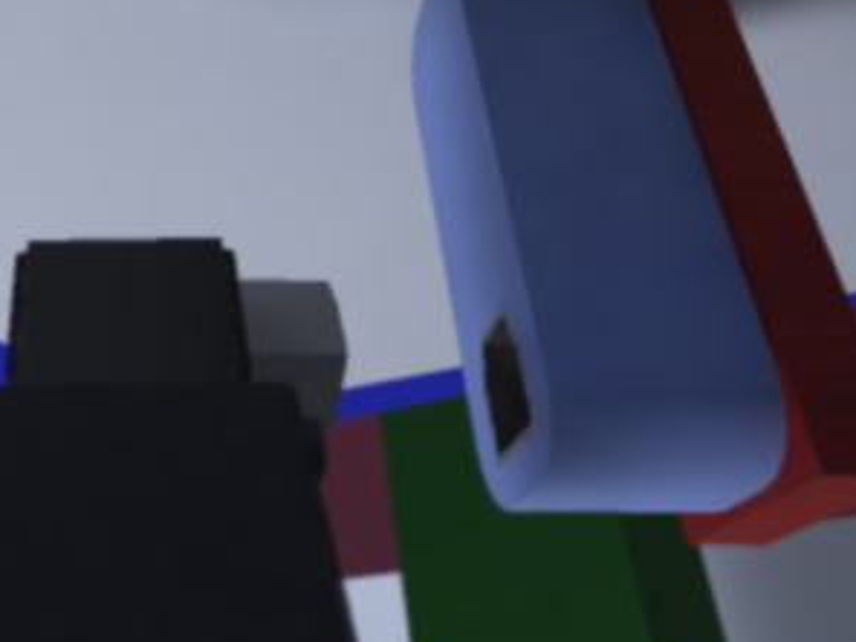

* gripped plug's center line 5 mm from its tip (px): (289, 348)
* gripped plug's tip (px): (332, 349)
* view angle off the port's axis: 72.6°
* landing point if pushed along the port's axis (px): (512, 349)
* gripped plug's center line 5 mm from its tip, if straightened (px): (289, 349)
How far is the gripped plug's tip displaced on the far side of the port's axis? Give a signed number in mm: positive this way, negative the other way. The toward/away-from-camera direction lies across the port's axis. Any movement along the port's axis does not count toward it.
-4.3
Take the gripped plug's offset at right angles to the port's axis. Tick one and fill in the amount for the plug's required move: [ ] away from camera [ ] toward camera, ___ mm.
Away from camera, 4.3 mm
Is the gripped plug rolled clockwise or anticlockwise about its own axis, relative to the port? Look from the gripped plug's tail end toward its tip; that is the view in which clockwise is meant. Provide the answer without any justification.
anticlockwise
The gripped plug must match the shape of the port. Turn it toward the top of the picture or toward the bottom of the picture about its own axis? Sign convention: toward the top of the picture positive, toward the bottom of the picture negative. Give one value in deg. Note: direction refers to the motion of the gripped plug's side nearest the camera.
-19.5
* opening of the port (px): (503, 383)
